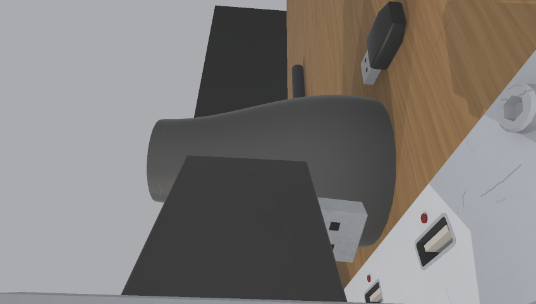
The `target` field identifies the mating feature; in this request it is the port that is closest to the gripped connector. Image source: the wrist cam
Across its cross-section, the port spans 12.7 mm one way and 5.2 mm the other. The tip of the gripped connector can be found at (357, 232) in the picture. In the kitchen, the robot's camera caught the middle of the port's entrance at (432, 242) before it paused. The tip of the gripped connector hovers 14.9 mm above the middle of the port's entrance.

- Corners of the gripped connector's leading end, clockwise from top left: (362, 201), (368, 215), (353, 263), (348, 248)
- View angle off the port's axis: 60°
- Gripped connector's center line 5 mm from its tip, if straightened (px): (333, 231)
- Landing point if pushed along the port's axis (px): (430, 236)
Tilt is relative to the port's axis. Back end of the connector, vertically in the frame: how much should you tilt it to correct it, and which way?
3°, down
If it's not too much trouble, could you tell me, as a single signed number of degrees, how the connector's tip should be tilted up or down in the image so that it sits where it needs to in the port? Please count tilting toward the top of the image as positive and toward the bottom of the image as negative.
+3°
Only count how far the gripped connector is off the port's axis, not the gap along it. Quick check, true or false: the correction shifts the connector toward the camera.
True
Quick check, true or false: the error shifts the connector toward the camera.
False
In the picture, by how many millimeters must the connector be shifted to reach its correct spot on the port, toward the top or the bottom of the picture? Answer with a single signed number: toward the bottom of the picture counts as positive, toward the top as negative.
+1.3 mm
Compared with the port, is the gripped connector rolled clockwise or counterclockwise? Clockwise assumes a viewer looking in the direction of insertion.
Counterclockwise
